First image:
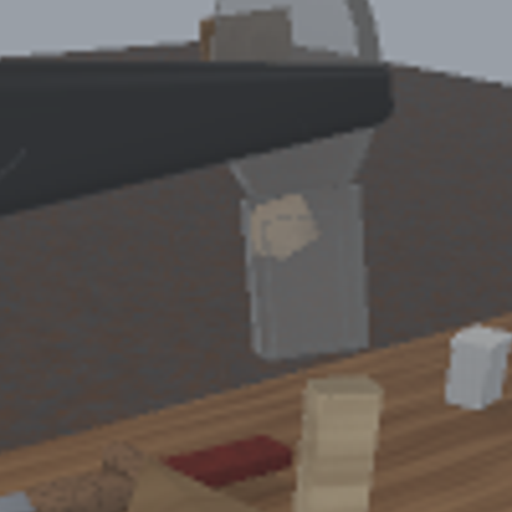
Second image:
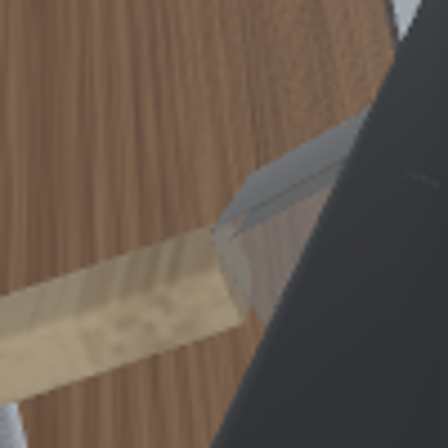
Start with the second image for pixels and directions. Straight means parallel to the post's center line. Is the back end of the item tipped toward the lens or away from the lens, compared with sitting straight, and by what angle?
Toward the lens, 12°
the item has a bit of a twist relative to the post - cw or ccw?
cw
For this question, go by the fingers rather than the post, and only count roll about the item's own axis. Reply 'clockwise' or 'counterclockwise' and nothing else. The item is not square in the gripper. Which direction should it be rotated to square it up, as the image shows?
counterclockwise
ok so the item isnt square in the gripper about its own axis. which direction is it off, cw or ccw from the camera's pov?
cw
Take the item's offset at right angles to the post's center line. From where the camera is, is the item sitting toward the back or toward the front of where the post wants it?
front
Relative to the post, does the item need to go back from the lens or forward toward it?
Back from the lens, 5 mm.
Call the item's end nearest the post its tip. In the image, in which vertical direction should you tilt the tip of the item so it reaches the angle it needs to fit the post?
Up
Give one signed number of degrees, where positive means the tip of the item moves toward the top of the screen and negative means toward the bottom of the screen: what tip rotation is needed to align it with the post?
9
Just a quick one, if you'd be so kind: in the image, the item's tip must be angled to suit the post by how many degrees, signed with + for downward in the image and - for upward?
-9°
